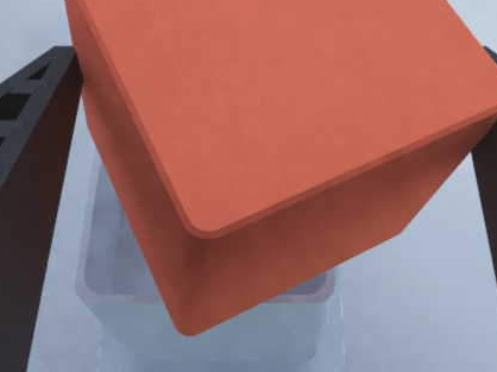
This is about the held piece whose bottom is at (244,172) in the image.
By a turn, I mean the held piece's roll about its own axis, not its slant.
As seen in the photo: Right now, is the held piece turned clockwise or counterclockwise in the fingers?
counterclockwise
